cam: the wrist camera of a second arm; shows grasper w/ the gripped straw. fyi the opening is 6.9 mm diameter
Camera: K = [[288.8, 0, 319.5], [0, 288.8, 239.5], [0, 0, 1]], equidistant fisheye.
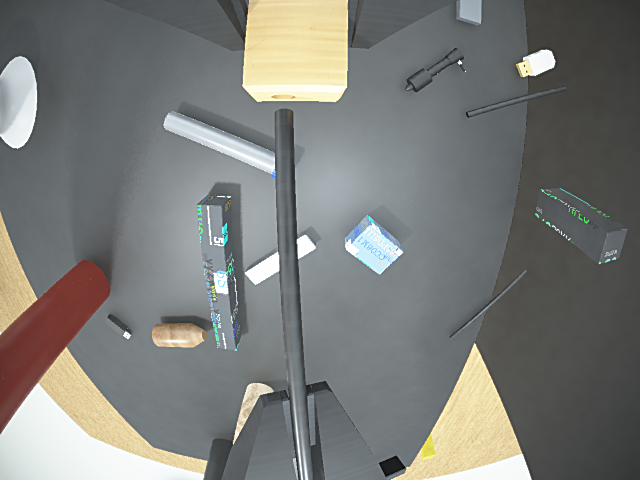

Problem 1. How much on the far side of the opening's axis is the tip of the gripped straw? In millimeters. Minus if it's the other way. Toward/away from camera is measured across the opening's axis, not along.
-2.1
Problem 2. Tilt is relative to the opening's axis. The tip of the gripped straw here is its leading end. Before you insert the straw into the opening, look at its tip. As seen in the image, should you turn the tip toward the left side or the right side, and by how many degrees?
The right side, 2 degrees
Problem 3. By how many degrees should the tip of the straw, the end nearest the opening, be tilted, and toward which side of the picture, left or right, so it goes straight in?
2° to the right
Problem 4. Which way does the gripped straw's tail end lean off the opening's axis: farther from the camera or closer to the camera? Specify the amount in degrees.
closer, 16°
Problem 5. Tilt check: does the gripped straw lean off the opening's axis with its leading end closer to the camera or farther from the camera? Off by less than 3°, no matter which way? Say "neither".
farther
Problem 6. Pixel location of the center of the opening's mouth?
(283, 97)
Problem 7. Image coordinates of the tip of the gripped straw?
(283, 112)
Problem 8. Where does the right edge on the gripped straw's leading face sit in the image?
(293, 112)
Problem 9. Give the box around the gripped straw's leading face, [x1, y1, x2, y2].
[274, 108, 293, 116]
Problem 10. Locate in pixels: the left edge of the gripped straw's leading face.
(274, 112)
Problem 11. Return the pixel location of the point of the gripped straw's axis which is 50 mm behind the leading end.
(290, 300)
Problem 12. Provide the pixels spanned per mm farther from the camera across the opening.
0.7
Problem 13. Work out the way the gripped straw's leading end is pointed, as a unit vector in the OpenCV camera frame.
[-0.04, -1.00, -0.01]
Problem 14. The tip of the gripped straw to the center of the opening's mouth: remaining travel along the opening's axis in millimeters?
4.9 mm
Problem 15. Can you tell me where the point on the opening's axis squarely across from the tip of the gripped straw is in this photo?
(282, 113)
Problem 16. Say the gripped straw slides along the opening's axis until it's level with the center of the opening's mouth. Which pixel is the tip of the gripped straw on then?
(284, 95)
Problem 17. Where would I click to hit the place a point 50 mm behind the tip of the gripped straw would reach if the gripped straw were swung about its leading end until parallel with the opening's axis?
(283, 284)
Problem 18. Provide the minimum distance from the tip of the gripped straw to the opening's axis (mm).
2.1 mm
